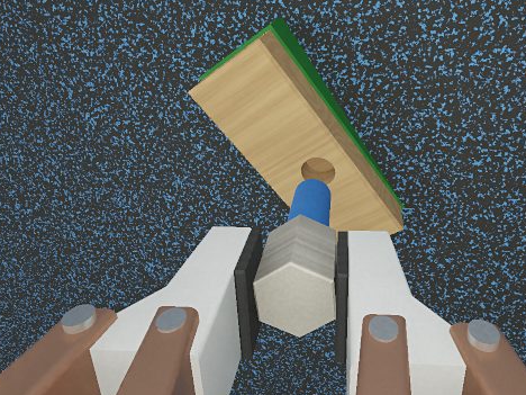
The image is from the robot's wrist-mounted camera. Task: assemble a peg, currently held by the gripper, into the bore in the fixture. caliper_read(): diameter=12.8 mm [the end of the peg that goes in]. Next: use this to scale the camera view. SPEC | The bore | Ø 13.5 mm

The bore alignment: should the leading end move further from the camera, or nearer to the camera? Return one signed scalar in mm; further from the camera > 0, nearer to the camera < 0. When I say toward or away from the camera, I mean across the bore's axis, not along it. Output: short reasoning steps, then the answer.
Leading end at [313, 193], bore at [318, 172]
Gap along the axis ≈ 15.6 mm
Pushed straight in, it lands at [318, 169]
Its miss has a component of 2.8 px nearer to the camera
Scale that way ≈ 2.12 px/mm
Offset = 2.8 / 2.12 = 1.3 mm
Final answer: 1.3

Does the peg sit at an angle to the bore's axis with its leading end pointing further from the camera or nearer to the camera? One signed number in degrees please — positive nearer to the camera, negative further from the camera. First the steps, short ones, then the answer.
If it were straight, the peg would be seen about 38° from end-on
It's seen about 28° from end-on
Its rear end leans 38 - 28 = 10° nearer to the camera, so its leading end points further from the camera
Final answer: -10

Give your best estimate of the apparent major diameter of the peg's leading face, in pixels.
29

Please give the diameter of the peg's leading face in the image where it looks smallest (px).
26

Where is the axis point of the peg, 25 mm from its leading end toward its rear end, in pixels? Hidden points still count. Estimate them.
[306, 235]
